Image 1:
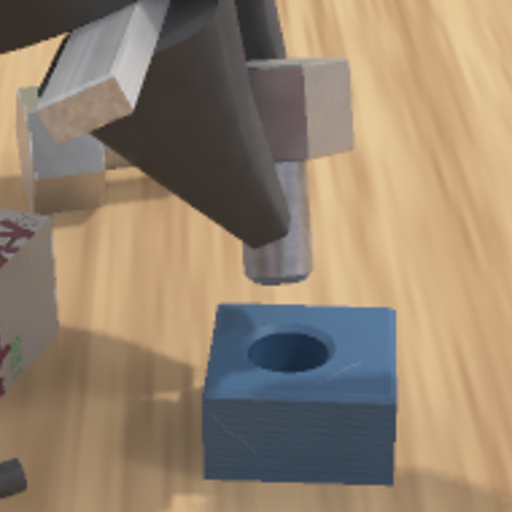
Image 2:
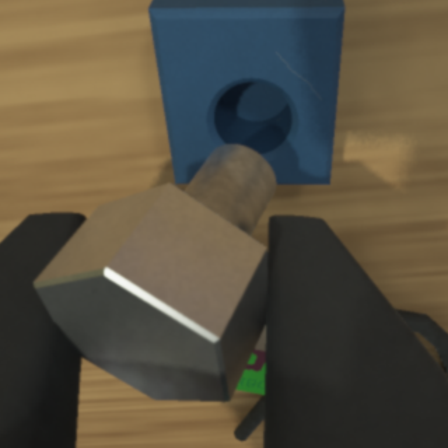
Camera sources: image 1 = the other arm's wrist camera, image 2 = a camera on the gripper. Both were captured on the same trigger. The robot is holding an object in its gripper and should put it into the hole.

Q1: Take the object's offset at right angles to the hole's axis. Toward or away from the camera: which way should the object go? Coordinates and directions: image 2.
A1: Toward the camera
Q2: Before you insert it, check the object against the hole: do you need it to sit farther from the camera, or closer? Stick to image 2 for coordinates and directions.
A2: Closer
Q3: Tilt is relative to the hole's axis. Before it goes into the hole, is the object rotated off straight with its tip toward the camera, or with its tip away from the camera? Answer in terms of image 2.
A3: It's rotated with its tip toward the camera.
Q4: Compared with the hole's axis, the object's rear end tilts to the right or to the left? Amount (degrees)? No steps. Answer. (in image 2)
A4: 19° left
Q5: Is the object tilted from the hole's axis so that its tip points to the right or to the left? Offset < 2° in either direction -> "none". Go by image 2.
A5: Right
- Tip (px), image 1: [279, 280]
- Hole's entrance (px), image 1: [288, 347]
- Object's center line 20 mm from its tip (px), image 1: [271, 163]
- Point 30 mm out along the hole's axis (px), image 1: [289, 192]
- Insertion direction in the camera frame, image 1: [-0.02, 0.88, 0.47]
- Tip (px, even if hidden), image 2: [245, 170]
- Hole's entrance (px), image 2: [252, 123]
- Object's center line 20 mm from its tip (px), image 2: [192, 253]
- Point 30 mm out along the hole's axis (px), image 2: [243, 227]
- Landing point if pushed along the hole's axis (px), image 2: [248, 131]
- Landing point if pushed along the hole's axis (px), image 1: [279, 344]
